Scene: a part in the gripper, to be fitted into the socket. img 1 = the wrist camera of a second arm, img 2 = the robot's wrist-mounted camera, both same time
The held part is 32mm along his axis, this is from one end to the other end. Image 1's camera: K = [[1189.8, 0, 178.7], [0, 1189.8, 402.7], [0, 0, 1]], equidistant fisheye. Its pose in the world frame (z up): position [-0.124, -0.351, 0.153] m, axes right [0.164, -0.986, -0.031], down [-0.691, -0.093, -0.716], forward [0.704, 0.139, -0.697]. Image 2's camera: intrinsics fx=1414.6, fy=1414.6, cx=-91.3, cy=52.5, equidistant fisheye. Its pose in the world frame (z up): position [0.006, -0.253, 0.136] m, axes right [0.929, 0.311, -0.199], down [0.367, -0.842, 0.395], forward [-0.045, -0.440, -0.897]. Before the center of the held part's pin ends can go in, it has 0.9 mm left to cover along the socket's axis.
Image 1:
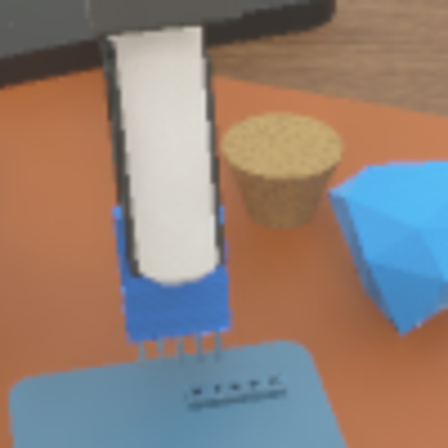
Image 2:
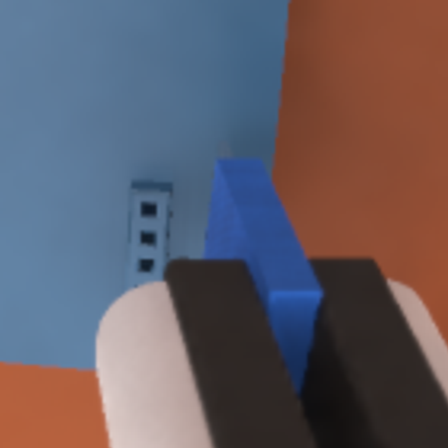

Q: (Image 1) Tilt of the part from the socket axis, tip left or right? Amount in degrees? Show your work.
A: Tip at (181, 364)
10 mm back along its center line: (177, 316)
If it were straight, that would be at (179, 322)
The difference has a component of 2.6 px left
At about 5.6 px/mm, that's 2.6 / 5.6 = 0.5 mm
Its tail end leans asin(0.5 / 10) = 3° that way, so its tip points right
Final answer: 3 degrees right

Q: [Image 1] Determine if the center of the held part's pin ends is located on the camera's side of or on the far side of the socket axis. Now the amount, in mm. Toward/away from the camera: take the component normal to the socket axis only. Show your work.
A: Image 1: tip at (181, 364), socket at (235, 385)
Image 2: tip at (214, 205), socket at (145, 266)
Let g be the gap along the axis, d the offset away from image 1's camera, and s the offset to the right in image 1
s ≈ -9.8 mm
In image 1 it looks 3.9 mm out along the axis: 0.73 g + 0.69 d + 0.02 s = 3.9
In image 2 it looks 6.5 mm across the axis (right is positive): 0.99 d - 0.16 s = 6.5
Solving: g = 0.9 mm, d = 5.0 mm
Final answer: 5.0 mm to the far side

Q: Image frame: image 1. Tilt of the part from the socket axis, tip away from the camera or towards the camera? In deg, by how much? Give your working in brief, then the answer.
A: If it were straight, the part would be seen about 48° from end-on
It's seen about 59° from end-on
Its tail end leans 59 - 48 = 11° away from the camera, so its tip points towards the camera
Final answer: 11 degrees towards

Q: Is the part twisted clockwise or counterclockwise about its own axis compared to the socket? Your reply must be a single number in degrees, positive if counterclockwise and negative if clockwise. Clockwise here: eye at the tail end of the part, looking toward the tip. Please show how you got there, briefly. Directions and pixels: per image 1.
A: Across its tip, its midline runs from (140, 369) to (221, 358)
Matched to the socket, that would run from (140, 370) to (221, 357)
So it's rolled about 2° clockwise
Final answer: -2
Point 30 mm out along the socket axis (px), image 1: (235, 252)
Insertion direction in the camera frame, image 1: [0.03, 0.72, 0.70]
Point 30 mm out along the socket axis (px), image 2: (126, 439)
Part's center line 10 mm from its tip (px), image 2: (232, 254)
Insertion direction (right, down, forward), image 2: [0.20, -0.39, 0.90]
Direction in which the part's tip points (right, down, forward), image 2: [0.01, -0.39, 0.92]
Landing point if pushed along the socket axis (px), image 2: (214, 201)
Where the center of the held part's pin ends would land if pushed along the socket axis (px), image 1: (181, 367)

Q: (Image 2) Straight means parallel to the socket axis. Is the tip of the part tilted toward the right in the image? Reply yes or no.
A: no

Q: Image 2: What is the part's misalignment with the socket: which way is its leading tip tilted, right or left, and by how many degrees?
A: Left, 11 degrees
